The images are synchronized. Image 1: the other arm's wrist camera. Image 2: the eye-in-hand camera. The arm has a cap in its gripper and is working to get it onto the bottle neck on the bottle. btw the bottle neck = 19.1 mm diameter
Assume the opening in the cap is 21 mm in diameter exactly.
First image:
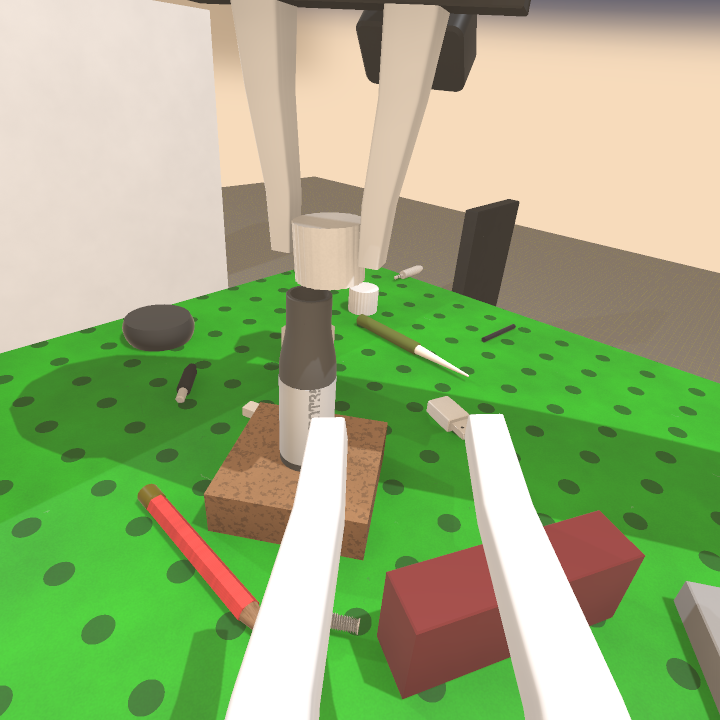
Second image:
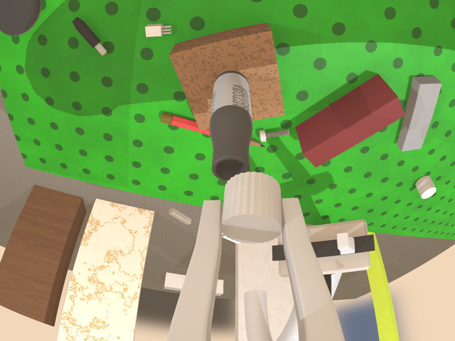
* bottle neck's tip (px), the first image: (309, 293)
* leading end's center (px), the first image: (330, 278)
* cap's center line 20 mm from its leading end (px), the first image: (328, 225)
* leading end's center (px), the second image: (252, 190)
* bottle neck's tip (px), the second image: (230, 170)
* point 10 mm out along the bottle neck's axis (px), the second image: (230, 185)
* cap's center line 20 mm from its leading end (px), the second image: (251, 226)
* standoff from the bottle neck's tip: 10 mm
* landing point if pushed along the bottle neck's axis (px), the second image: (251, 174)
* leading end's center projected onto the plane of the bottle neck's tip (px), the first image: (329, 301)

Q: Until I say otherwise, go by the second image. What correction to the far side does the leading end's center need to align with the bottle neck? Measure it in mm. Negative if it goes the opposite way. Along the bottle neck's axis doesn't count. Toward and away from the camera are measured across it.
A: -4

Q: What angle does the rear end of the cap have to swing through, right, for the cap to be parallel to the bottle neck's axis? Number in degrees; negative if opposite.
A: 4

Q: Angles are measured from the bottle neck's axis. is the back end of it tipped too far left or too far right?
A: left
